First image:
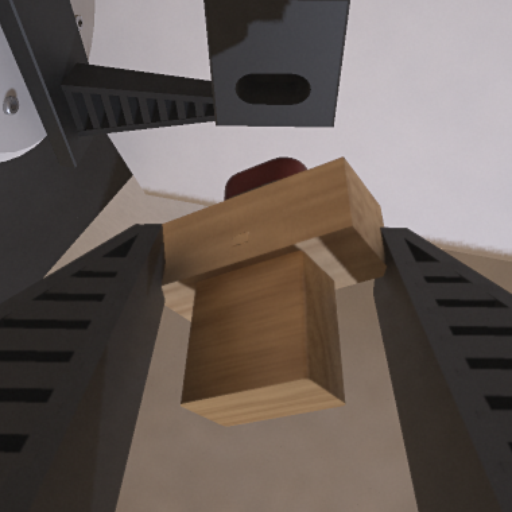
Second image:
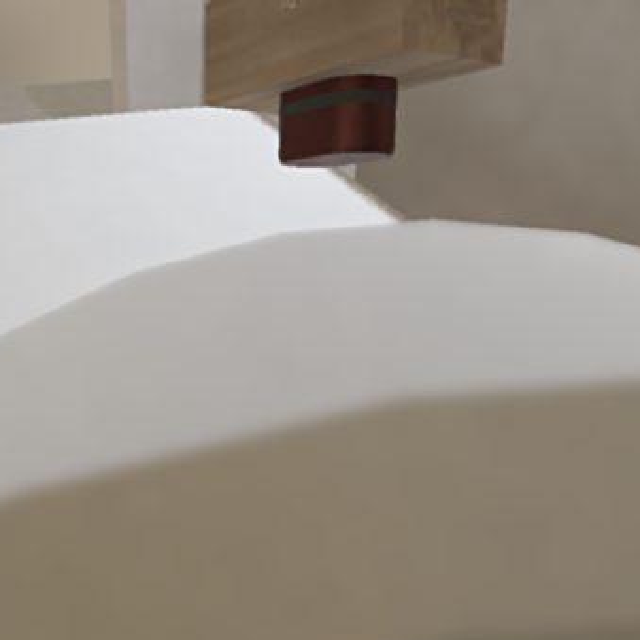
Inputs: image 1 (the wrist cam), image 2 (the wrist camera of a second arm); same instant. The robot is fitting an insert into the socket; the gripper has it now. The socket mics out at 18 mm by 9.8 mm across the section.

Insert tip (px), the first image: (266, 179)
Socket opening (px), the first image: (273, 89)
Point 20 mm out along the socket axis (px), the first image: (272, 151)
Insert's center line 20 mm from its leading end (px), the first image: (265, 272)
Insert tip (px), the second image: (334, 160)
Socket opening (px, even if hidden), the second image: (325, 370)
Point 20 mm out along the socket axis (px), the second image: (330, 219)
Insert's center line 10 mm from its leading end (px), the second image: (337, 77)
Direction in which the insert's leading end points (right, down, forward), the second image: [0.00, 0.98, 0.21]
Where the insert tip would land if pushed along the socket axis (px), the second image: (326, 371)
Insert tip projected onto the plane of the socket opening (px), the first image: (268, 89)
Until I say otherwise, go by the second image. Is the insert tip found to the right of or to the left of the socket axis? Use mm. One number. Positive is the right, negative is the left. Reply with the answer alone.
+0.1
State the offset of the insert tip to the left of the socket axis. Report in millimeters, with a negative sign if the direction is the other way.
-0.1
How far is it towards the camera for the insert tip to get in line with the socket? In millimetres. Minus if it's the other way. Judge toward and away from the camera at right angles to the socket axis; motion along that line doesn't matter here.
-1.0
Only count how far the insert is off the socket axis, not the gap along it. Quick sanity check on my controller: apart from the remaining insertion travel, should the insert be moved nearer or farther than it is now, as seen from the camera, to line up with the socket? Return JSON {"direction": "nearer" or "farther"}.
{"direction": "farther"}
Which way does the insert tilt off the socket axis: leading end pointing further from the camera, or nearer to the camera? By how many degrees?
Nearer, 0.2 degrees
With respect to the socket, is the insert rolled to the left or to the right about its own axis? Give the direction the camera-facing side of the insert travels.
Right
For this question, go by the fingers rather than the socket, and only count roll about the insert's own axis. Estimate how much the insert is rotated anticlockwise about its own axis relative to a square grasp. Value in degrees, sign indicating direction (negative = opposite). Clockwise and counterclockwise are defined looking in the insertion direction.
+31.4
